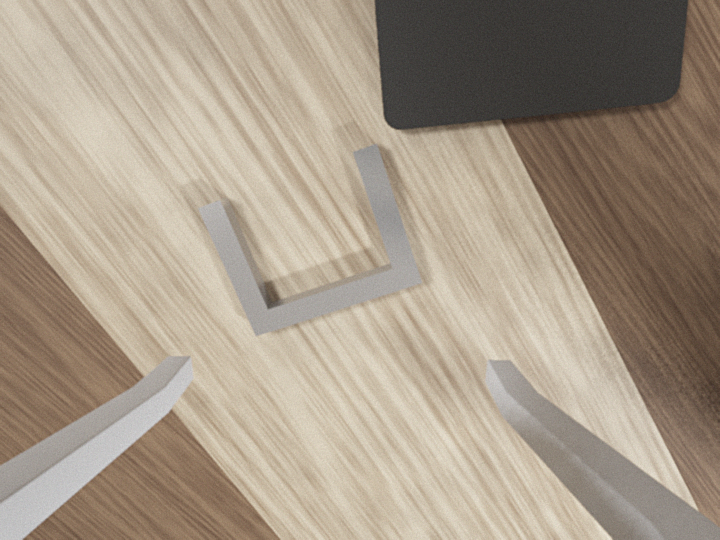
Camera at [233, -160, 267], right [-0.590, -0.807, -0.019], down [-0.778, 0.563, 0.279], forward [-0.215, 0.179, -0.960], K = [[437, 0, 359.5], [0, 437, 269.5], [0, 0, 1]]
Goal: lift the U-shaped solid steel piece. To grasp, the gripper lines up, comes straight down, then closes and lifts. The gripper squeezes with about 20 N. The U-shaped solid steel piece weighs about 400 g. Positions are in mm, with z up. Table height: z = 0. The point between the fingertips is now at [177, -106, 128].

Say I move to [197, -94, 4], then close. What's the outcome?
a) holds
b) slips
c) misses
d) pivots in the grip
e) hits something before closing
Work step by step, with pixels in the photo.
Open fingertips: [232, 257] and [400, 258]
Their height above the table: 4 mm
Way in: a finger hits the U-shaped solid steel piece at [228, 268].
Answer: e
